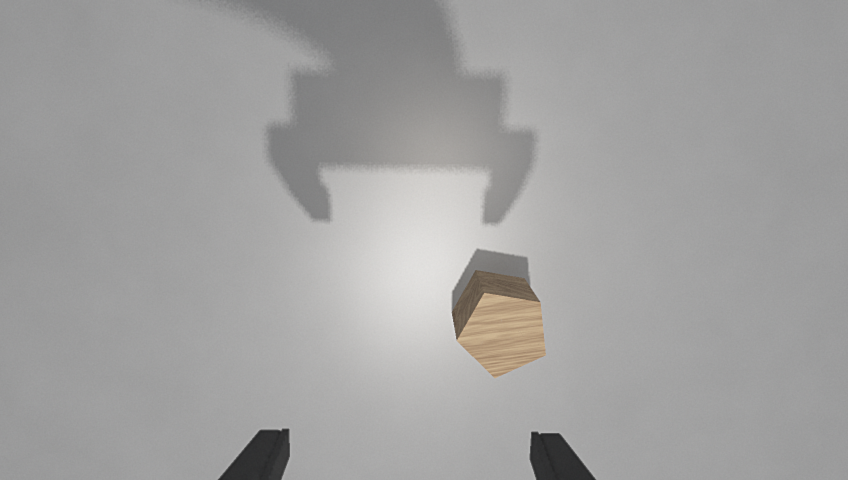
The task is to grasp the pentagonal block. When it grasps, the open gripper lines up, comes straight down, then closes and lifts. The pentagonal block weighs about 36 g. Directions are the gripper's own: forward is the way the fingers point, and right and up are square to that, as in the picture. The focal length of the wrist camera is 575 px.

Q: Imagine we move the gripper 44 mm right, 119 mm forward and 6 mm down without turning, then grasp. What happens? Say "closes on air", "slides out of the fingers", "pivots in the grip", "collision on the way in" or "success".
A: success

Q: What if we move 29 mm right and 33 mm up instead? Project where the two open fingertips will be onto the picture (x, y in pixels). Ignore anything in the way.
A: (383, 345) and (631, 349)

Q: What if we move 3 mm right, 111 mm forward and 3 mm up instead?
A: (344, 313) and (494, 316)

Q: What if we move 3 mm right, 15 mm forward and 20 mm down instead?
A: (309, 469) and (526, 471)

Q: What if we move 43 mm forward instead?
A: (313, 379) and (508, 382)

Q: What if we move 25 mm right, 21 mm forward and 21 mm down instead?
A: (373, 462) and (583, 464)

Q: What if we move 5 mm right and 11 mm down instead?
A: (306, 472) and (543, 475)

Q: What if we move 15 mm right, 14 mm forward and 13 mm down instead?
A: (345, 454) and (564, 456)

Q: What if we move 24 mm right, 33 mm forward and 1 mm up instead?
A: (375, 389) and (577, 392)
